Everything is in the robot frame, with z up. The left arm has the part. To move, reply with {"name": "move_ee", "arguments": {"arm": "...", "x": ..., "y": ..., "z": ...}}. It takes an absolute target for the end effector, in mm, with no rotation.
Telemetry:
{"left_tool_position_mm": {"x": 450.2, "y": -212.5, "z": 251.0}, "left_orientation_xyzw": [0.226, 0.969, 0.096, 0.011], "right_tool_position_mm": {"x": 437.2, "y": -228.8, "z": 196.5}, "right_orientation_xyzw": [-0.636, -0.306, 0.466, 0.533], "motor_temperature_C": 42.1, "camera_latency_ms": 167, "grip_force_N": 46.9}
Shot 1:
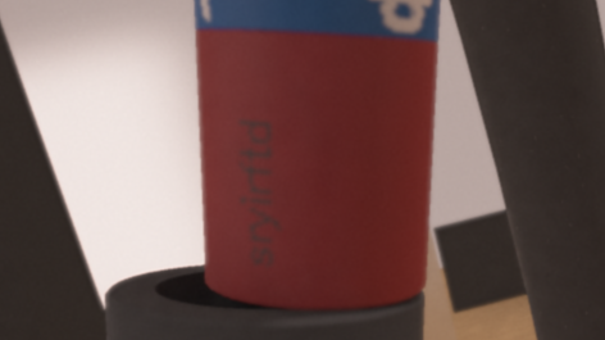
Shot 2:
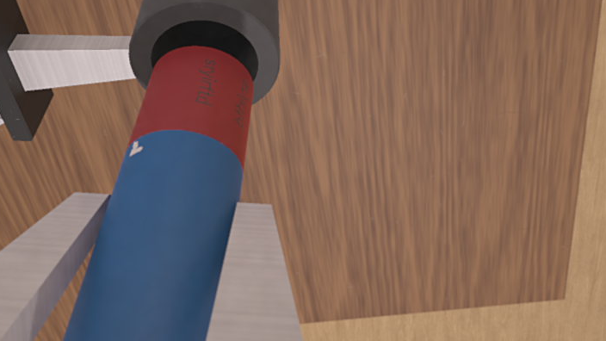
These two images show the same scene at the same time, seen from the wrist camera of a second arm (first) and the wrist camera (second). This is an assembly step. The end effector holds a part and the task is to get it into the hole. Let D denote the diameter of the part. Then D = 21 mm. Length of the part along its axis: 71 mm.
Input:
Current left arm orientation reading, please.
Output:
[0.226, 0.969, 0.096, 0.011]
